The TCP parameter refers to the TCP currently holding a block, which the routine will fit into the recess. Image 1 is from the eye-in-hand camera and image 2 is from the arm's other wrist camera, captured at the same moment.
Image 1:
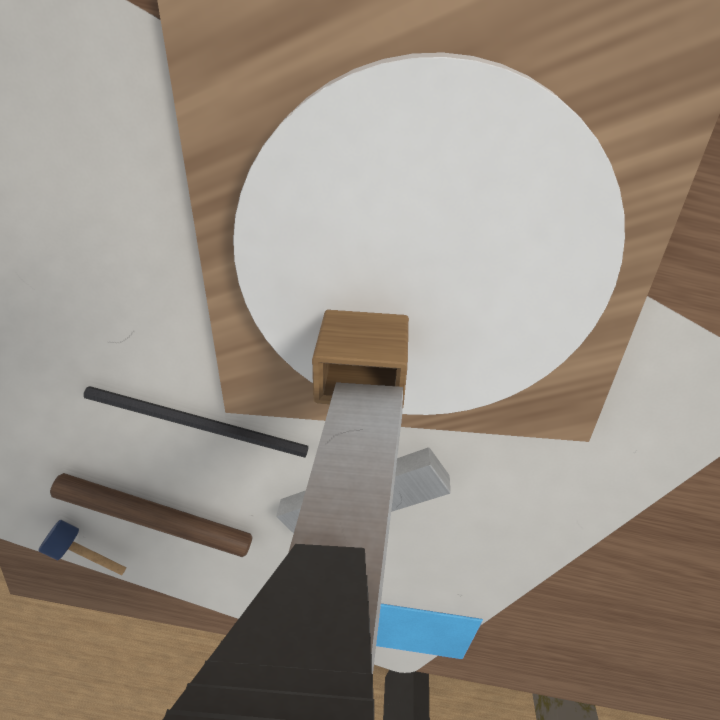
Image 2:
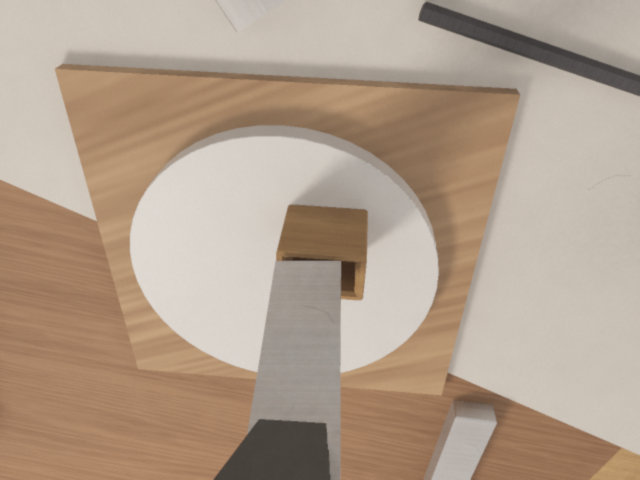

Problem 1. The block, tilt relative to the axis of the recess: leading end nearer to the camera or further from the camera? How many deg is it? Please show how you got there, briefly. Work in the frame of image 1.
Leading end at [369, 397]
30 mm back along its center line: [352, 485]
If it were straight, that would be at [360, 486]
The difference has a component of 0.1 px nearer to the camera
At about 3.03 px/mm, that's 0.1 / 3.03 = 0.0 mm
Its tail end leans asin(0.0 / 30) = 0° that way
=> 0 degrees

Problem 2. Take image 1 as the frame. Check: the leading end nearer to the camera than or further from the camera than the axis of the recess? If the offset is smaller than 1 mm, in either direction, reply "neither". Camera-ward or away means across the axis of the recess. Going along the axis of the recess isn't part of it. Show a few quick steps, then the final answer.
Image 1: leading end at [369, 397], recess at [358, 384]
Image 2: leading end at [308, 273], recess at [320, 277]
Let g be the gap along the axis, d the offset away from image 1's camera, and s the offset to the right in image 1
s ≈ 3.3 mm
In image 1 it looks 2.8 mm out along the axis: 0.63 g + 0.77 d - 0.01 s = 2.8
In image 2 it looks -0.7 mm out along the axis: 0.65 g - 0.76 d + 0.01 s = -0.7
Solving: g = 1.6 mm, d = 2.4 mm
=> further

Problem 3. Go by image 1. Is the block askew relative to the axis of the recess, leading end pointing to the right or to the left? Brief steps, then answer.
Leading end at [369, 397]
30 mm back along its center line: [352, 485]
If it were straight, that would be at [360, 486]
The difference has a component of 7.3 px to the left
At about 4.59 px/mm, that's 7.3 / 4.59 = 1.6 mm
Its tail end leans asin(1.6 / 30) = 3° that way, so its leading end points to the right
=> right

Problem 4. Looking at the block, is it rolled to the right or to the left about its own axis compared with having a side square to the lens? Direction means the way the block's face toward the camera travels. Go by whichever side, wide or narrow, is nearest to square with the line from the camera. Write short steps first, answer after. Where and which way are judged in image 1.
Across its leading end, its midline runs from [338, 394] to [401, 399]
Square to the camera, that would run from [339, 391] to [400, 403]
So it's rolled about 9° to the left
=> left

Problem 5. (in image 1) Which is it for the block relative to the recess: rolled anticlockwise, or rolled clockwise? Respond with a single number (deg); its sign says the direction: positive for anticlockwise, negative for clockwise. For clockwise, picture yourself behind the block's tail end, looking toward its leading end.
3
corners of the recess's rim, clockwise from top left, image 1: [322, 365], [396, 370], [393, 403], [322, 397]
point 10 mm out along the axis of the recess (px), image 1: [355, 409]
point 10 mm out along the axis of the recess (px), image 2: [317, 302]
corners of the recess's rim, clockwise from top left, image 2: [285, 259], [356, 264], [354, 294], [286, 289]
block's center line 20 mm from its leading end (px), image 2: [304, 327]
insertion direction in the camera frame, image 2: [0.09, -0.59, 0.80]
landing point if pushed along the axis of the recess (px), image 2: [309, 269]
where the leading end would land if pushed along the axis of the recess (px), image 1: [370, 392]

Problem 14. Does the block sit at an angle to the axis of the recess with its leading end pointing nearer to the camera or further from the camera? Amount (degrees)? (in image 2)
0 degrees

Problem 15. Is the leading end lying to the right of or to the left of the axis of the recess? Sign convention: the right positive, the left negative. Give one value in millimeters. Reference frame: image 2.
-3.3

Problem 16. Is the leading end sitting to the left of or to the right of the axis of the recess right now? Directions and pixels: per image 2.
left
